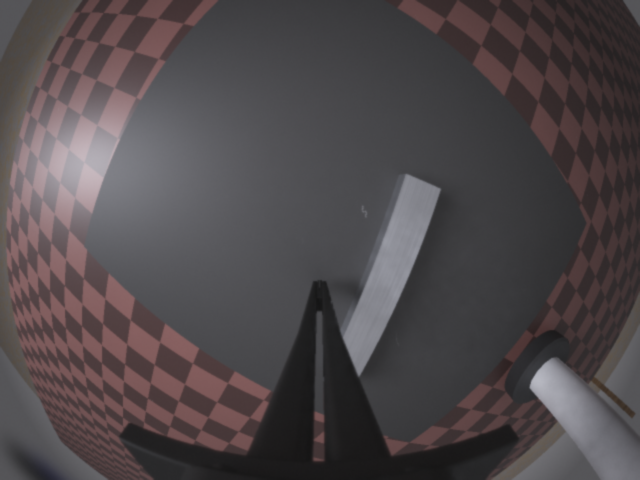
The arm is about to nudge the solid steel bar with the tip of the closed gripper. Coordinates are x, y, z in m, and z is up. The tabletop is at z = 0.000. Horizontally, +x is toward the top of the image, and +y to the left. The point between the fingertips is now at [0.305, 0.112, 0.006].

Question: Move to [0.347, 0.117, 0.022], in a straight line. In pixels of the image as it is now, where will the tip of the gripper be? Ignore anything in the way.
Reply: [308, 221]

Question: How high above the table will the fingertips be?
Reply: 0.022 m

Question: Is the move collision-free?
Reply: Yes.

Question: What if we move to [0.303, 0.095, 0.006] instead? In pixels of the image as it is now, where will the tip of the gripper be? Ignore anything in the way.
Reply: [346, 288]

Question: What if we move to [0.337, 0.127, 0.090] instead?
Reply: [260, 295]

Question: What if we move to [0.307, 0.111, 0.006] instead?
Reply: [320, 282]
